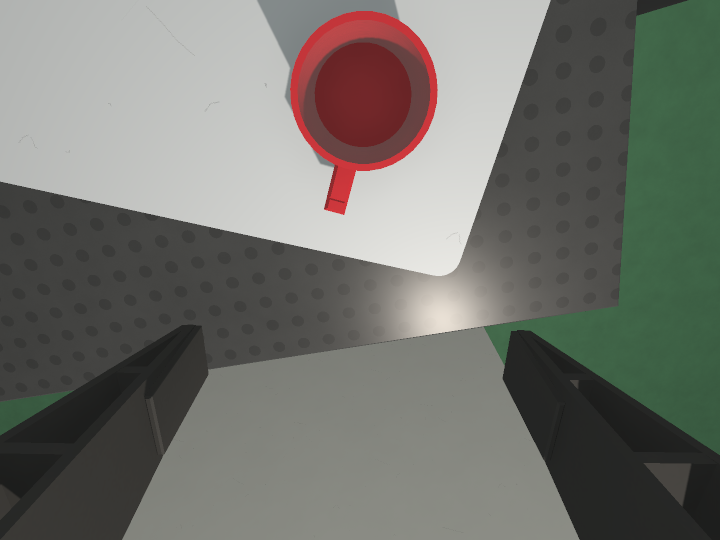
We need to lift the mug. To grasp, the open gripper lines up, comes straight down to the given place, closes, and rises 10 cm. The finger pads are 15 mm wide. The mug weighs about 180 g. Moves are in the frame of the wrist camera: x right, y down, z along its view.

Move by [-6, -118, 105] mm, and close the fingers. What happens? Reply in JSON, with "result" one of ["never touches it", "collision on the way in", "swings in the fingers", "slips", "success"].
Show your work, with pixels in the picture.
Open fingertips: [269, 81] and [422, 84]
Their height above the table: 65 mm
Way in: a finger hits the mug at [429, 97].
Answer: {"result": "collision on the way in"}

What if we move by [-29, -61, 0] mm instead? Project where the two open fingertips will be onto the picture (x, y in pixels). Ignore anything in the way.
[95, 117] and [396, 123]

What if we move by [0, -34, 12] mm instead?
[220, 226] and [492, 231]
